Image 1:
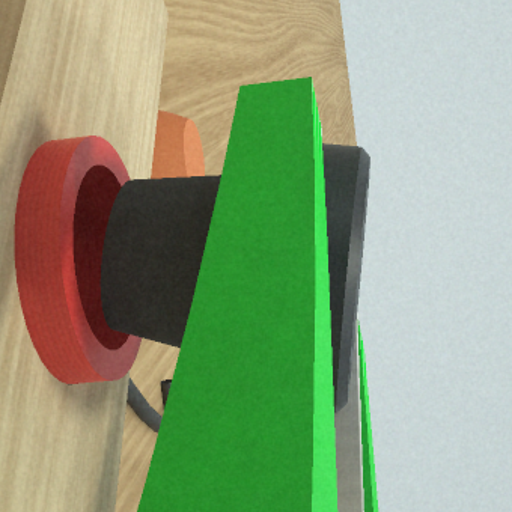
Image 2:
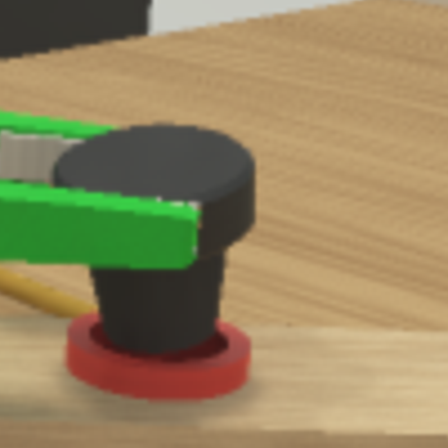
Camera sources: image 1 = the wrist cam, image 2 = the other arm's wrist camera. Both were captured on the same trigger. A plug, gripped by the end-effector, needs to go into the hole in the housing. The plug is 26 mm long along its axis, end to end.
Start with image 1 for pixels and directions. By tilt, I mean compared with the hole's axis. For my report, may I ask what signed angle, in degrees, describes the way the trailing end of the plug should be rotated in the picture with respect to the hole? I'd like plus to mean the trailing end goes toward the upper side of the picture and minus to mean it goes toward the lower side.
+11°
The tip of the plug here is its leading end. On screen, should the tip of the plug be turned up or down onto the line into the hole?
down
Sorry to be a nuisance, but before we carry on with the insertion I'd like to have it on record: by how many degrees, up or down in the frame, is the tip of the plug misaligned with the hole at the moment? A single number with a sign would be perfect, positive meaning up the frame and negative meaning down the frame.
+11°
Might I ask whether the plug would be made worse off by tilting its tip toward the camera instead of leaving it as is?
Yes
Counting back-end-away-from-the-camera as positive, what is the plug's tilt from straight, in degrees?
3 degrees
